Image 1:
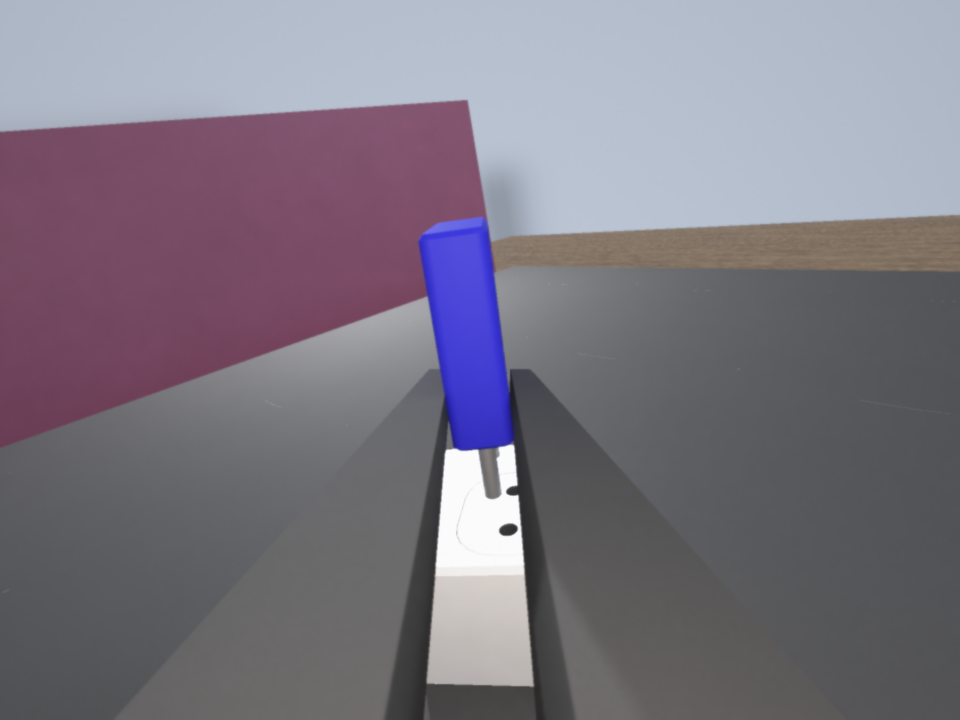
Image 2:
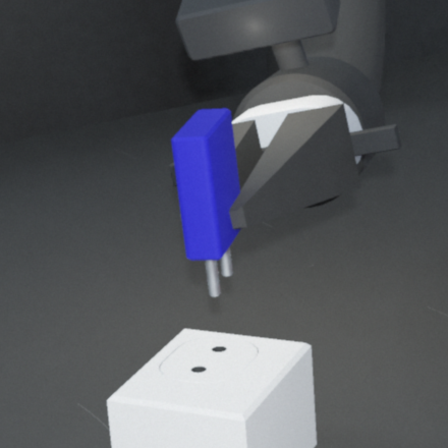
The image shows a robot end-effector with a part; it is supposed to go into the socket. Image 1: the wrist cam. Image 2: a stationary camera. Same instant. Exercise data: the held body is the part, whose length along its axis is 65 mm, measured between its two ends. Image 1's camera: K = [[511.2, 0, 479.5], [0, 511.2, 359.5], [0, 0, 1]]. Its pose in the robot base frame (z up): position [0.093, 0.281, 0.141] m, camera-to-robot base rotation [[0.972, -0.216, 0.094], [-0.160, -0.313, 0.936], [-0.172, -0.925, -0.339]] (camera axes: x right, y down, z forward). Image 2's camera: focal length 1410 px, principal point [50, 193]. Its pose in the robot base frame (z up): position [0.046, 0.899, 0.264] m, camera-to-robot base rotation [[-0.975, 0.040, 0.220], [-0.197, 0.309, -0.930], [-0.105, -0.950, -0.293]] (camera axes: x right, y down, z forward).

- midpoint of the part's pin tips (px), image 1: [493, 475]
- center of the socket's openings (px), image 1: [511, 509]
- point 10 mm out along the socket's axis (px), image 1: [506, 481]
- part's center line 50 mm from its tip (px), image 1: [465, 288]
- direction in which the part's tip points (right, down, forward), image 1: [0.14, 0.94, 0.31]
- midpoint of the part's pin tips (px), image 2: [221, 284]
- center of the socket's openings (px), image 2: [209, 359]
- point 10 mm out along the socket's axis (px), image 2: [207, 334]
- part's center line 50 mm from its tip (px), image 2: [206, 160]
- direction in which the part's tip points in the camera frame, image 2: [0.15, 0.94, 0.30]
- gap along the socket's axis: 23.5 mm
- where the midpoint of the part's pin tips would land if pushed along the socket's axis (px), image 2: [225, 341]
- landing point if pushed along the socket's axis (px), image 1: [506, 546]

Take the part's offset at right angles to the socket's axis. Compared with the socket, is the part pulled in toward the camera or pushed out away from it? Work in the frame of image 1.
Pulled in

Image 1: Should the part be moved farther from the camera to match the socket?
Yes

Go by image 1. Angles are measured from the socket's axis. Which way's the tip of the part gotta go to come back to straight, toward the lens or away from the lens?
Away

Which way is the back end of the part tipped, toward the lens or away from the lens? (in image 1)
Away from the lens

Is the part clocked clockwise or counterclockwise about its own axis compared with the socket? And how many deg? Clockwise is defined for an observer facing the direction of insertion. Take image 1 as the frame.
counterclockwise, 9°

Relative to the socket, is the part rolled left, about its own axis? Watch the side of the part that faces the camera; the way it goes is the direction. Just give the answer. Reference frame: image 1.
no

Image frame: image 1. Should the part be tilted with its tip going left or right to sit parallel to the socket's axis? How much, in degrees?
right, 2°

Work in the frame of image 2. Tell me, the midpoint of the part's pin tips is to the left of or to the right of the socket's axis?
right

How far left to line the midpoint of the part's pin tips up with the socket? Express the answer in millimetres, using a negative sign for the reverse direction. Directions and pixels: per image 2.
6.8

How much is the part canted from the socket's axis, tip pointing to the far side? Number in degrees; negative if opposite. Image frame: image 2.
1

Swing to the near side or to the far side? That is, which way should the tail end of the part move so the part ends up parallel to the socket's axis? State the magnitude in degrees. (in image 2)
far side, 1°
